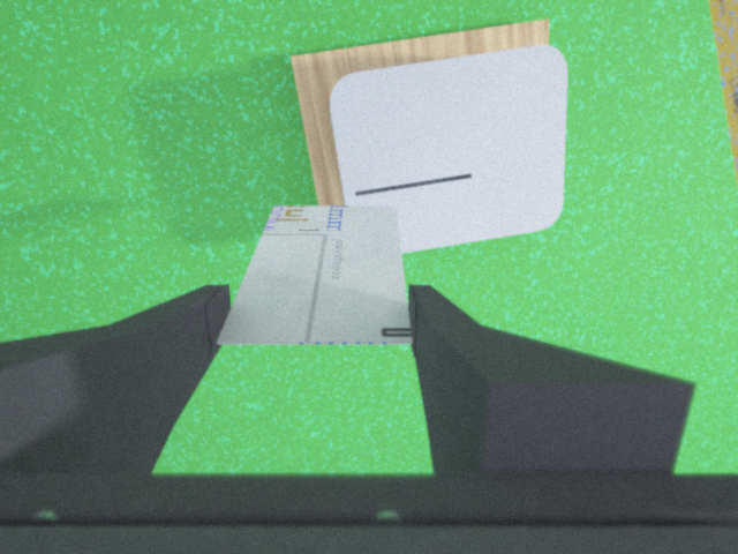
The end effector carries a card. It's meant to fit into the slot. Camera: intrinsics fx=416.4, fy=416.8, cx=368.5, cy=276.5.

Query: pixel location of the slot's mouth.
x=413, y=184

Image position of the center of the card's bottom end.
x=335, y=206

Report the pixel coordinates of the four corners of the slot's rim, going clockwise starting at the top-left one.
x=355, y=191, x=471, y=173, x=471, y=178, x=356, y=196

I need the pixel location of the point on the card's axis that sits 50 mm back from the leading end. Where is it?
x=325, y=270

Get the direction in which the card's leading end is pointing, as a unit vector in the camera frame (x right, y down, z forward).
[0.00, -0.58, 0.82]

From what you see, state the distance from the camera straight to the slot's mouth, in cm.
20.0 cm

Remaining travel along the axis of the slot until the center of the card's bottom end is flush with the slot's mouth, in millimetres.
Can't tell exactly when looking along the axis: probably 0 to 19 mm. A look from the side would help.

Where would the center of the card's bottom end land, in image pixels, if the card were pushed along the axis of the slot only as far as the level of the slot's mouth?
x=334, y=202

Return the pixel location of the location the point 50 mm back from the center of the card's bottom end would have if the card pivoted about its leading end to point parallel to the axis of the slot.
x=337, y=237

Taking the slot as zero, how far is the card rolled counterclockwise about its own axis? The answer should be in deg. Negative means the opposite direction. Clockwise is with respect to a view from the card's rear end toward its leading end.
-7

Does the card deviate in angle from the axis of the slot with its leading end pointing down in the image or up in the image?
up

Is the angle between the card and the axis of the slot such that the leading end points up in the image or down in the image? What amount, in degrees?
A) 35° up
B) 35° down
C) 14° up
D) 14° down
C

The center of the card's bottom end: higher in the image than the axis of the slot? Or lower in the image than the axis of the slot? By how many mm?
lower, 7.7 mm

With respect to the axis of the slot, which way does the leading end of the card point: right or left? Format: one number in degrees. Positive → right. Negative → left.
5

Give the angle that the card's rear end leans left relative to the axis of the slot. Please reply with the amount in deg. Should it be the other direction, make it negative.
5
